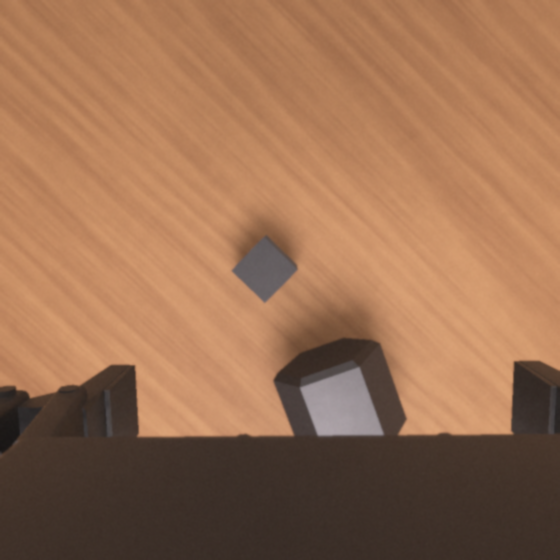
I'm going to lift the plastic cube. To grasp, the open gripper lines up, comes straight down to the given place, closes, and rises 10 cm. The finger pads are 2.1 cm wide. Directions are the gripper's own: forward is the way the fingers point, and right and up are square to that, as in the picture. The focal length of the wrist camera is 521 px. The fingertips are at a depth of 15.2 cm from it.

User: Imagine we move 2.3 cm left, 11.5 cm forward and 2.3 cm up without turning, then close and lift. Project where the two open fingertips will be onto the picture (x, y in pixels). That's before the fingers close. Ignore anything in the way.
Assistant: (156, 274) and (371, 271)

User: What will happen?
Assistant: It's held firmly, and lifts cleanly.

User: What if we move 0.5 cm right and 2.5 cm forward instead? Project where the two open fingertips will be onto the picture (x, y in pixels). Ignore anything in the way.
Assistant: (172, 373) and (494, 369)

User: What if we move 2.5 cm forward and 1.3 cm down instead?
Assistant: (160, 411) and (479, 408)

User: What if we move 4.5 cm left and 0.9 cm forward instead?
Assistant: (1, 390) and (350, 387)

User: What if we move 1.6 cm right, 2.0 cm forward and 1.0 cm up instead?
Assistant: (200, 347) and (535, 343)

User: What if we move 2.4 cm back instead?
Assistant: (109, 432) and (551, 429)

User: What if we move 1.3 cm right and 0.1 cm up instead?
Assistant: (179, 394) and (555, 390)

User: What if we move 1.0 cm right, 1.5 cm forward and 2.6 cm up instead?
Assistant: (177, 302) and (526, 298)
